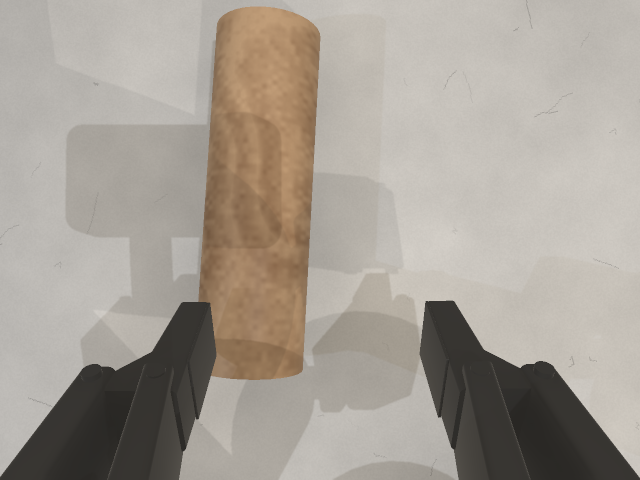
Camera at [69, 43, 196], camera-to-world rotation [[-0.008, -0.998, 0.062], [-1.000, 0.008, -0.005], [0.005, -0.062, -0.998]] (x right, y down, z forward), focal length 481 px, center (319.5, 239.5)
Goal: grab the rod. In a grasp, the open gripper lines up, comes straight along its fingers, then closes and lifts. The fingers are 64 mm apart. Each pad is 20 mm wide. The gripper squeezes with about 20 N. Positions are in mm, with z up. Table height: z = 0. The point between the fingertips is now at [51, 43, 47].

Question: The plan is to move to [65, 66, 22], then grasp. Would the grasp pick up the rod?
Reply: Yes

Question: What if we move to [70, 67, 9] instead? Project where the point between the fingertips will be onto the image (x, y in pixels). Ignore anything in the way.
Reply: [255, 266]

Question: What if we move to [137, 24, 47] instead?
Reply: [377, 52]
